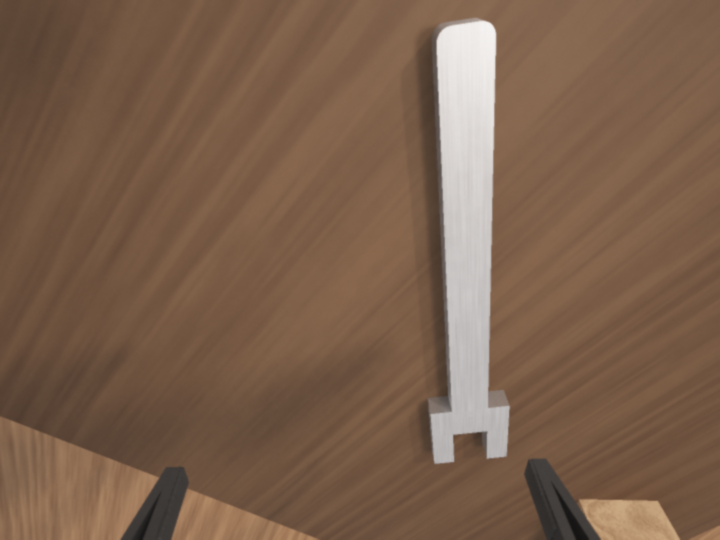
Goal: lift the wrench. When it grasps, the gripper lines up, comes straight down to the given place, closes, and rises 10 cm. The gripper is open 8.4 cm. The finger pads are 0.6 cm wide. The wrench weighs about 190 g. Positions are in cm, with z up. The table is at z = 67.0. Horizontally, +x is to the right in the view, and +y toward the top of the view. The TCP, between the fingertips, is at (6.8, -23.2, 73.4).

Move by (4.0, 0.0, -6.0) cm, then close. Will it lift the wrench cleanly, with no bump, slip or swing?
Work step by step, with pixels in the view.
Open fingertips: (350, 318) and (585, 314)
Their height above the table: 0.4 cm
Way in: clear.
The fingers overlap it by 0.4 cm from their tips.
Width at the pads: 1.4 cm
Once gripped, the pads press on it about 5° from head-on.
Weight: about 190 g
Center of mass: (466, 316), 0.0 cm horizontally from the middle of where it's gripped
The pads can hold that.
Answer: Yes

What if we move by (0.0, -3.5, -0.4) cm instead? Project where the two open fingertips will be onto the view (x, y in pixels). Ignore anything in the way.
(214, 534) and (498, 527)

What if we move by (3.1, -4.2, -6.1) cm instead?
(328, 398) and (535, 394)
